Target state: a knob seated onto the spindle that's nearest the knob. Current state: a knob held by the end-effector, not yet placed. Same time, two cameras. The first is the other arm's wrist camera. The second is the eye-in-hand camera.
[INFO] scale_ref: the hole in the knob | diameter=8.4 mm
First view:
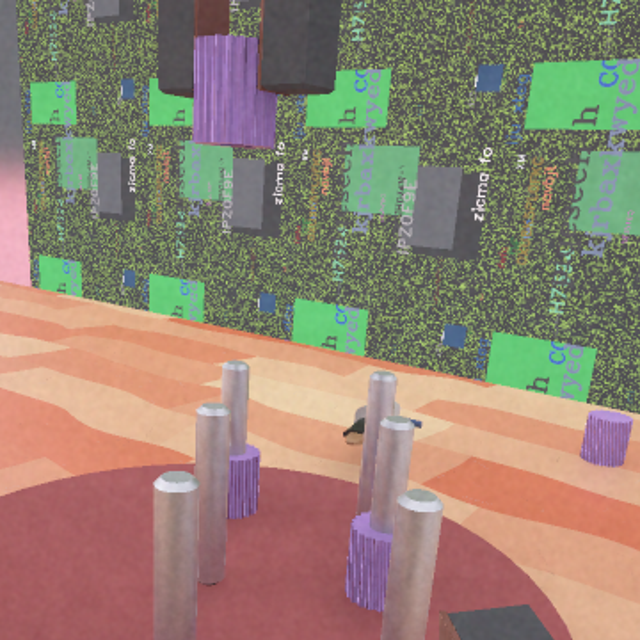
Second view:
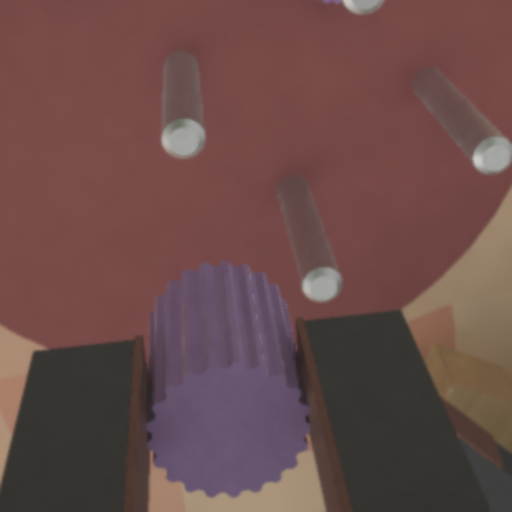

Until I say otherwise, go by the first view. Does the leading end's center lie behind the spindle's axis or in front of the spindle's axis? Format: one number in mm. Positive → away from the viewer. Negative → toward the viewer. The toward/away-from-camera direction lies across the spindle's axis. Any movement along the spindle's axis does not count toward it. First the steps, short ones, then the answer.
The first view: leading end at [233, 145], spindle at [213, 405]
The second view: leading end at [219, 321], spindle at [183, 141]
Let g be the gap along the axis, d the offset away from the first view's camera, and s the offset to the right in the first view
s ≈ 2.6 mm
In the first view it looks 53.6 mm out along the axis: 0.95 g + 0.3 d = 53.6
In the second view it looks 22.1 mm out along the axis: 0.39 g - 0.63 d - 0.67 s = 22.1
Solving: g = 57.2 mm, d = -2.4 mm
Answer: -2.4
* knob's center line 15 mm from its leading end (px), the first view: [236, 64]
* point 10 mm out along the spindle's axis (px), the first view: [215, 364]
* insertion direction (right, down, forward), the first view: [-0.06, 0.95, 0.32]
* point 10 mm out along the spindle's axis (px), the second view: [184, 163]
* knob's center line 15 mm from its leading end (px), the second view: [227, 406]
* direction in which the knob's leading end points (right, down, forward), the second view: [-0.09, -0.32, 0.94]
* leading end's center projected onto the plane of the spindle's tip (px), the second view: [202, 139]
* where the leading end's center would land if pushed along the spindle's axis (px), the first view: [224, 409]

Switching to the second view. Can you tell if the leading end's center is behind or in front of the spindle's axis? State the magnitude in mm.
in front, 0.1 mm

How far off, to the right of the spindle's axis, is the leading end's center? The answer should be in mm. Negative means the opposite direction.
3.5

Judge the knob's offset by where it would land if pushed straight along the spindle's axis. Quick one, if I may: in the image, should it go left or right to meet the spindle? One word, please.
left
